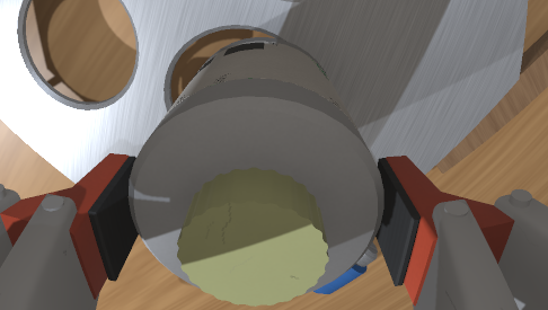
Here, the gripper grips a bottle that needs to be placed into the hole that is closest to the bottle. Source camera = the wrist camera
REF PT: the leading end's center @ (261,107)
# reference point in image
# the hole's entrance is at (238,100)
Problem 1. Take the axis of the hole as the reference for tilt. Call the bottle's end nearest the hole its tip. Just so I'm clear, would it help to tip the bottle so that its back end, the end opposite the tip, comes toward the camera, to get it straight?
No
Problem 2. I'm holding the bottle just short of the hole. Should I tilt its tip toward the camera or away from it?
Toward the camera.
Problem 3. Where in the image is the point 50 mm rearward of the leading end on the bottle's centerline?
(258,169)
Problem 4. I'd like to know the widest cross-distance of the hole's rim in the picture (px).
144 px
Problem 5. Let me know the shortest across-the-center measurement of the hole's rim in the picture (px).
129 px
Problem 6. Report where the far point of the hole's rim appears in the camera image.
(231,159)
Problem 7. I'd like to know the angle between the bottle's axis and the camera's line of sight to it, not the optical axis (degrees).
20°
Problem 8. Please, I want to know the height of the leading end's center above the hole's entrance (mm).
5.4 mm
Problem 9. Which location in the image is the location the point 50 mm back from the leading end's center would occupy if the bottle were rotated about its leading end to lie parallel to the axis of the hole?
(256,185)
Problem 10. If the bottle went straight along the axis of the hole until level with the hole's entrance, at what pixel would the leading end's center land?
(262,101)
